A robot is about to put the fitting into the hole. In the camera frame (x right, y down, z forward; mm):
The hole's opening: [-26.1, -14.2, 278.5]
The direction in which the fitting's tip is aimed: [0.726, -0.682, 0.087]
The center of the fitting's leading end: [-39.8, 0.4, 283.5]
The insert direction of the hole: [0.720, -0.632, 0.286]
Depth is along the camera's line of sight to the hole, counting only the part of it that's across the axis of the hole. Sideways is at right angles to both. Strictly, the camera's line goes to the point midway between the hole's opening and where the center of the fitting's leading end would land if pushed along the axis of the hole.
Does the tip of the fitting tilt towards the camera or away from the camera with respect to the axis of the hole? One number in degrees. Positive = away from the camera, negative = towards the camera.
-11

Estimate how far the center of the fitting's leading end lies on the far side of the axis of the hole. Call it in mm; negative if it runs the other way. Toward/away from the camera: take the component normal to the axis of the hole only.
10

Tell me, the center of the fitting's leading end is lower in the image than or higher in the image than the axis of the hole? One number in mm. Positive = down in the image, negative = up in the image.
3
